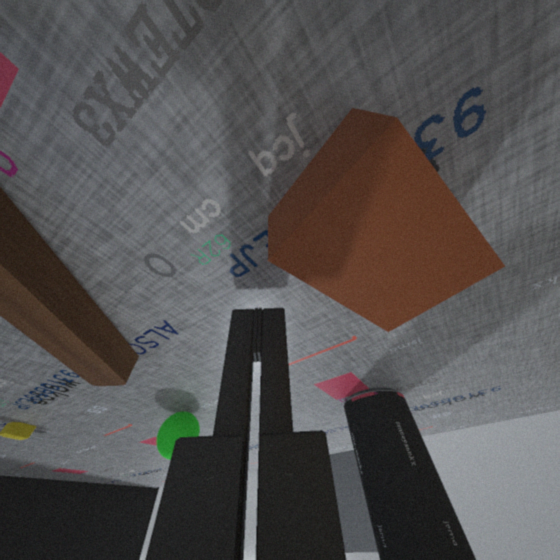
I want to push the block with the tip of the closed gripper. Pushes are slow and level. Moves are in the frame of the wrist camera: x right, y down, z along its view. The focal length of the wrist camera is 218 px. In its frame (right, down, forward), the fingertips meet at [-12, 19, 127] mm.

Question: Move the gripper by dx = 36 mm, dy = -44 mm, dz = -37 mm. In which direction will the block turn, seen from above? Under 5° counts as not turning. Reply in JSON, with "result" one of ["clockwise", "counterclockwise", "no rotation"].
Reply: {"result": "clockwise"}

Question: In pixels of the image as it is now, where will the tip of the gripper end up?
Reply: [337, 220]
